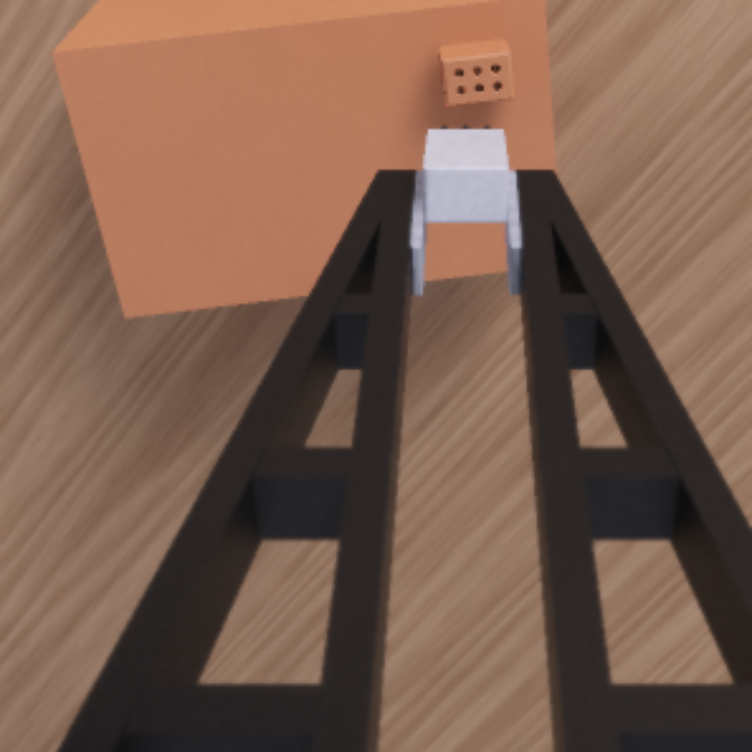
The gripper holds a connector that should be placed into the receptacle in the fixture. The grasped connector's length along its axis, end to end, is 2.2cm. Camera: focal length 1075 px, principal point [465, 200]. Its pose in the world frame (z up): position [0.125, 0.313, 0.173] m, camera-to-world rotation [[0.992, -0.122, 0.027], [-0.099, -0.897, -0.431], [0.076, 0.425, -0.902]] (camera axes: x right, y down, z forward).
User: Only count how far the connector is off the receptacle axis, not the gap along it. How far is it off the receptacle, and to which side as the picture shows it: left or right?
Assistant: 3.3 mm to the left
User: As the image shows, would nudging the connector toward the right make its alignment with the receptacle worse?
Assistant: No
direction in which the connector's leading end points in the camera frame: [0.00, -0.32, 0.95]
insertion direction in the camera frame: [-0.08, -0.42, 0.90]
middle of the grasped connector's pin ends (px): [465, 139]
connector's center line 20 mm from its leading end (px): [465, 191]
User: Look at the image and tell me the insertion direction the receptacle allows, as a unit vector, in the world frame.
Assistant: [0.00, 0.00, -1.00]
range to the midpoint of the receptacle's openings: 14.9 cm
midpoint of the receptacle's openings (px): [478, 80]
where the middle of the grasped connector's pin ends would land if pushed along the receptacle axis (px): [454, 85]
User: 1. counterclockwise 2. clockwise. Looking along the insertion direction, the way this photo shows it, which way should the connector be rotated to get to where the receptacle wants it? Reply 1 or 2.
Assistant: 1
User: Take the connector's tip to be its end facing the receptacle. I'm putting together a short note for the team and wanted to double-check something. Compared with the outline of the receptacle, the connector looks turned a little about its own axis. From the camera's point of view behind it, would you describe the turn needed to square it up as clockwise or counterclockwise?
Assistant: Counterclockwise
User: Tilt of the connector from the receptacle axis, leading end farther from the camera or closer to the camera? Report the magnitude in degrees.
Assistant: farther, 7.5°
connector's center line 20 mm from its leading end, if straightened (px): [480, 211]
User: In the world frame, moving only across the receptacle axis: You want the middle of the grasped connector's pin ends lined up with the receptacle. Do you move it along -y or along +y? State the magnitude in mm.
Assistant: +y, 0.3 mm
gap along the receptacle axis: 20.1 mm
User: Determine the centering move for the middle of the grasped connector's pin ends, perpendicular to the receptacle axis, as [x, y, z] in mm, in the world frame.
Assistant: [3.3, 0.3, 0.0]
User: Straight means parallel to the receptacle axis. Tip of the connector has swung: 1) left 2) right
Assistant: 2
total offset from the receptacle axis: 3.3 mm
